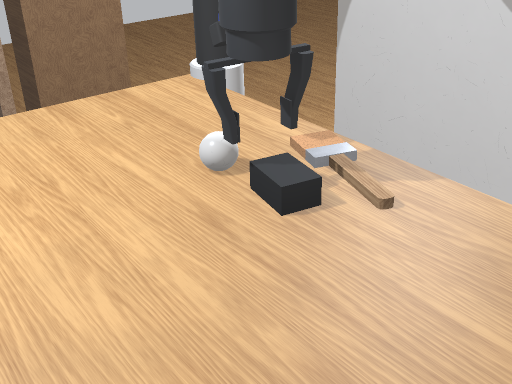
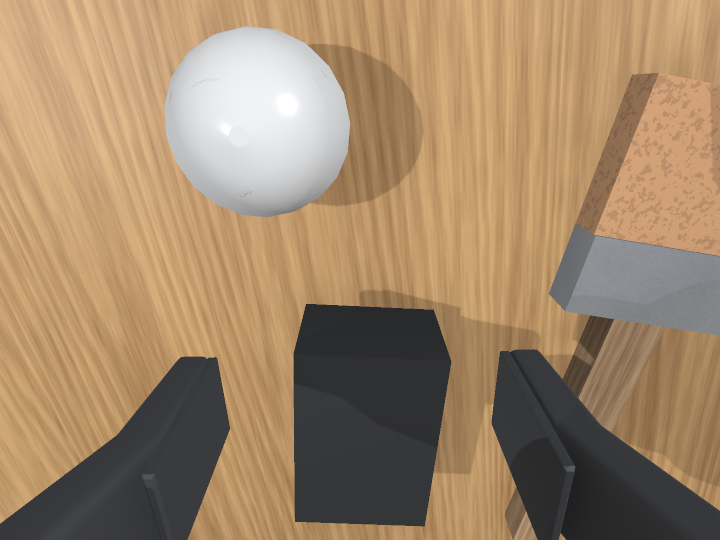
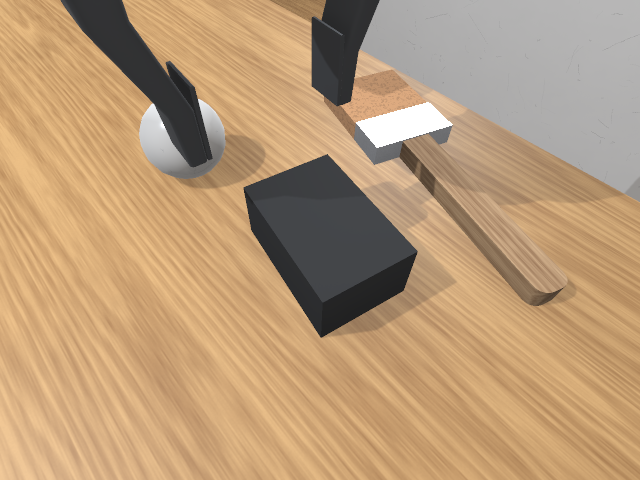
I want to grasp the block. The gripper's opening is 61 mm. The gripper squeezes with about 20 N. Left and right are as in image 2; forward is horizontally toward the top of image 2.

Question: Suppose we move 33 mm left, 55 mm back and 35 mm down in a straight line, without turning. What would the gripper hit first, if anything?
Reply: The block
